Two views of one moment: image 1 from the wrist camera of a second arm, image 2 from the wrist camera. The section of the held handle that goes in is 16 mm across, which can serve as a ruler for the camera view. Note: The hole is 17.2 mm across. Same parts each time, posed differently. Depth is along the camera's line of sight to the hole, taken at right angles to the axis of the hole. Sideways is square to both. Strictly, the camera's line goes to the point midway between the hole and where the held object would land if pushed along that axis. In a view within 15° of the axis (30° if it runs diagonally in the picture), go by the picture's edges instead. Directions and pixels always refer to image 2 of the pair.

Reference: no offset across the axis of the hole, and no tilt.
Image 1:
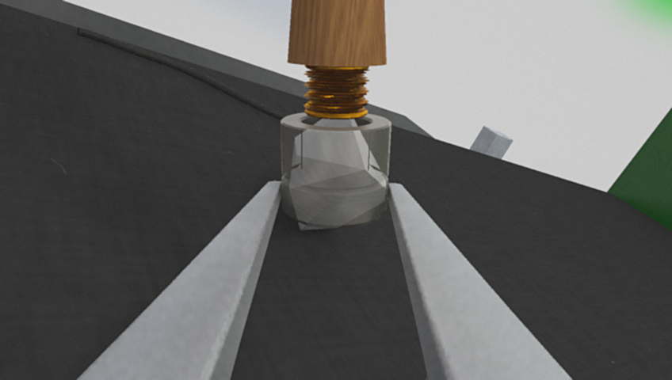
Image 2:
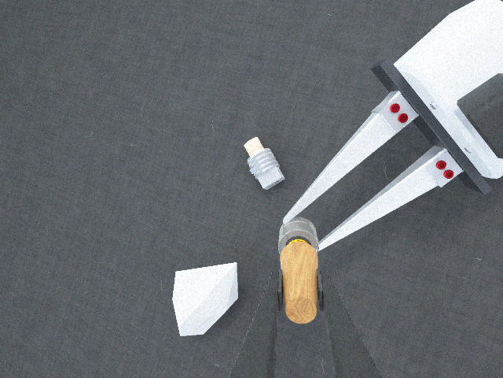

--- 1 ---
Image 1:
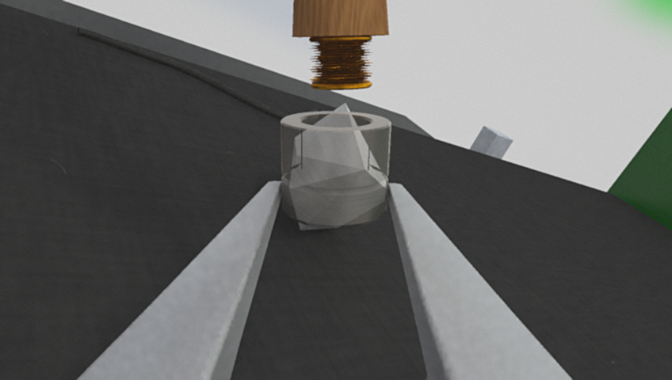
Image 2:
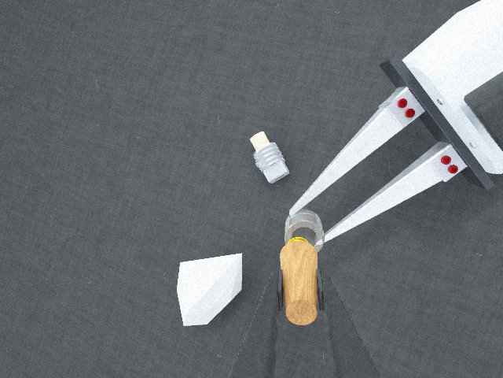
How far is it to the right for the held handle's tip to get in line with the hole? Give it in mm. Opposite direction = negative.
4.5

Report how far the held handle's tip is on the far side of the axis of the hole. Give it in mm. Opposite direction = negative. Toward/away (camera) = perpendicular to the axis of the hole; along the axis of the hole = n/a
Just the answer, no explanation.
1.9

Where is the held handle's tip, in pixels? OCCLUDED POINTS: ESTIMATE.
(298, 247)

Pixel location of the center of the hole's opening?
(304, 239)

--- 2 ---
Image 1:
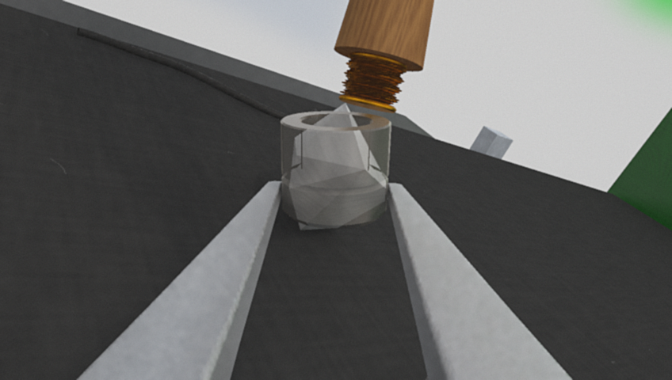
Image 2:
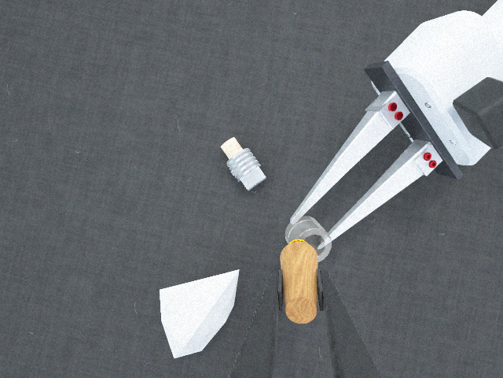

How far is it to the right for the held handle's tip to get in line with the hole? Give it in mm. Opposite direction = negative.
9.1

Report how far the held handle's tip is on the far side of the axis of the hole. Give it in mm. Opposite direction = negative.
-6.5

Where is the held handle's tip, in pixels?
(298, 249)

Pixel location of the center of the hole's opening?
(313, 246)

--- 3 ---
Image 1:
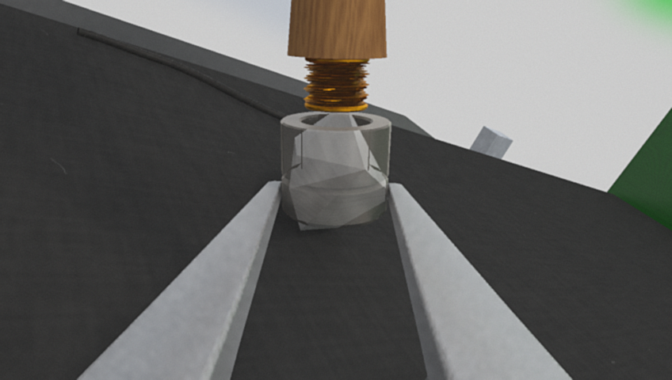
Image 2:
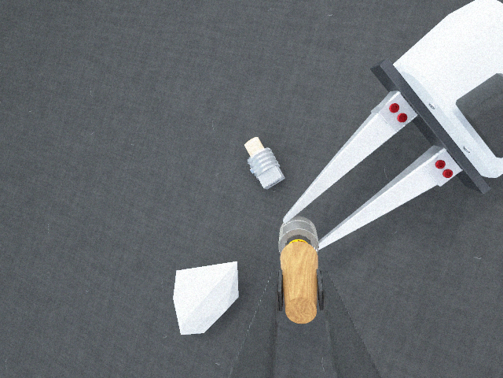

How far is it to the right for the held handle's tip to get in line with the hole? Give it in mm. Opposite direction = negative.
0.0

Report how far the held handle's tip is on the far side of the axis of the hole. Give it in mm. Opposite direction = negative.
0.0

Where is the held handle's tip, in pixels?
(298, 249)

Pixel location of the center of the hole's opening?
(298, 247)

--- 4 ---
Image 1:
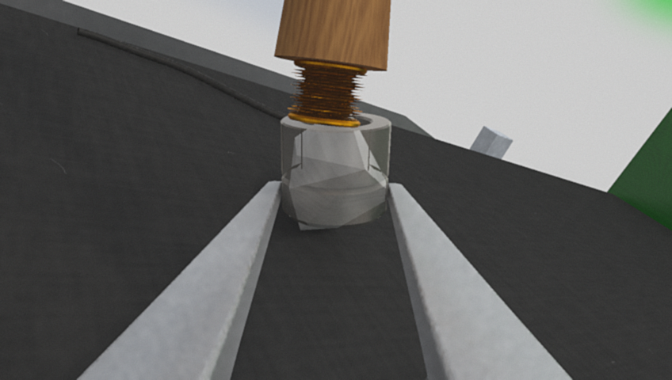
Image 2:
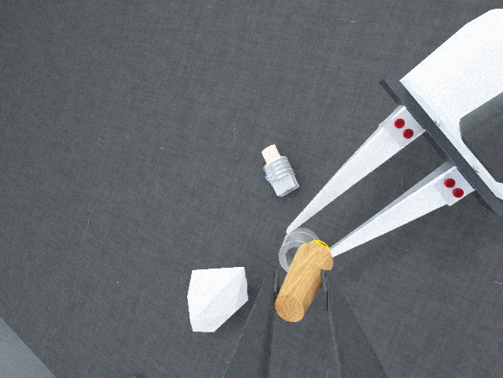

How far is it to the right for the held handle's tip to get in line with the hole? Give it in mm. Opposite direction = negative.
-12.1

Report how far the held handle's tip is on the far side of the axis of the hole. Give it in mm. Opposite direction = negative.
-10.8

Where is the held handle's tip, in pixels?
(318, 250)

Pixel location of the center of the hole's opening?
(298, 259)

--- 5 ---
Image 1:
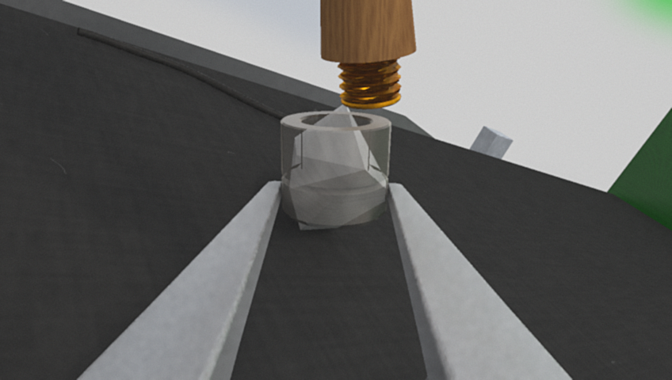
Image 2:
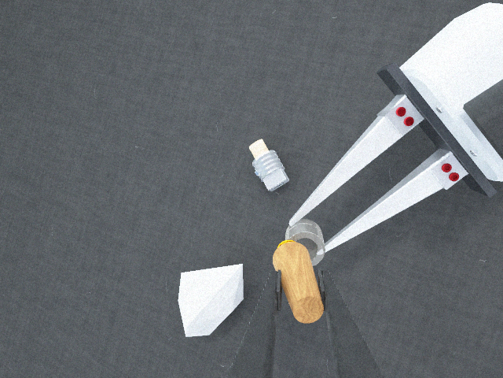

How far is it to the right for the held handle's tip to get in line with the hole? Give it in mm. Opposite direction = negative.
11.2

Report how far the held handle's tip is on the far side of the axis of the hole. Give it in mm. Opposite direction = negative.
-2.3

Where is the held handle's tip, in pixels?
(288, 250)

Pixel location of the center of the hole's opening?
(304, 250)
